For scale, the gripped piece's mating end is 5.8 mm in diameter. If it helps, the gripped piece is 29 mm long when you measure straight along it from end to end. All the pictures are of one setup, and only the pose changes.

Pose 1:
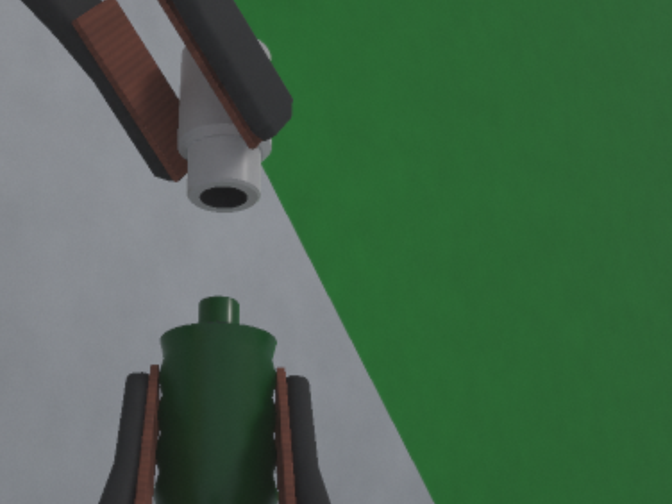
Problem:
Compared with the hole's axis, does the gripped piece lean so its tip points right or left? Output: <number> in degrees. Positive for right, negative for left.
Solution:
0

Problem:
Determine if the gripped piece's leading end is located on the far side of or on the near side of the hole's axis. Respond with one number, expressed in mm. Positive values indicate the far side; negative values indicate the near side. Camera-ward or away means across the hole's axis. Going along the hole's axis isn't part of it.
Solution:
11.3
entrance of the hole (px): [223, 197]

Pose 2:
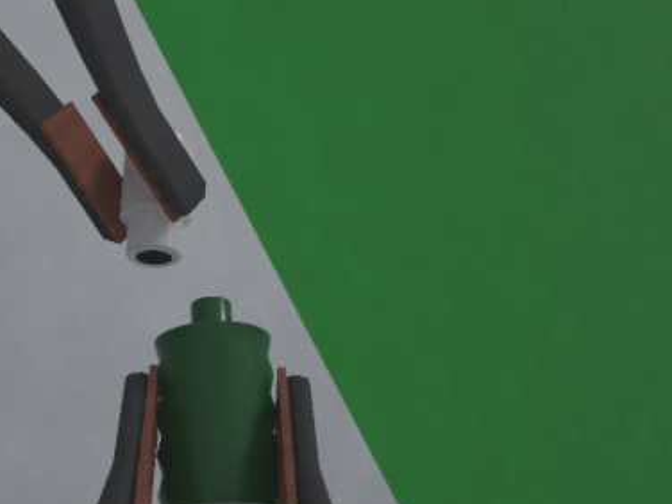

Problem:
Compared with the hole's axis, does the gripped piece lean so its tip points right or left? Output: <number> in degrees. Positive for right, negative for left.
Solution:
-4

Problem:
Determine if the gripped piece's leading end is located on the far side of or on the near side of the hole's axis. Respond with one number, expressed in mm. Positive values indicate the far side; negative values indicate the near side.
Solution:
-33.7
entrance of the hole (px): [153, 257]

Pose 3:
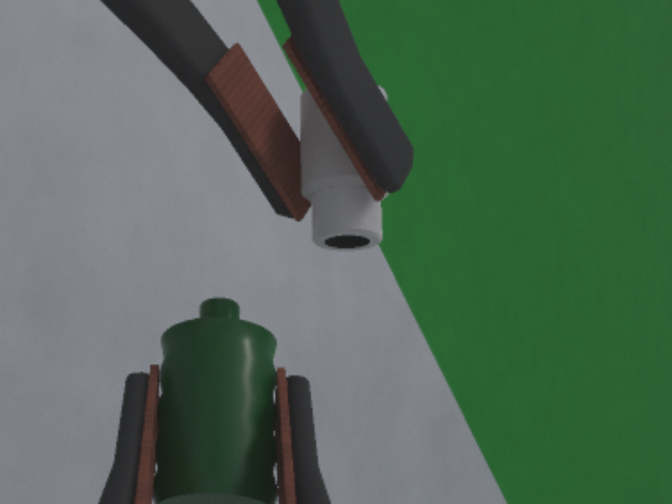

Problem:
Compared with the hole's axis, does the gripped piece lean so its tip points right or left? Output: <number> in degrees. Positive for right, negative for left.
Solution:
0
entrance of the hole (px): [347, 241]
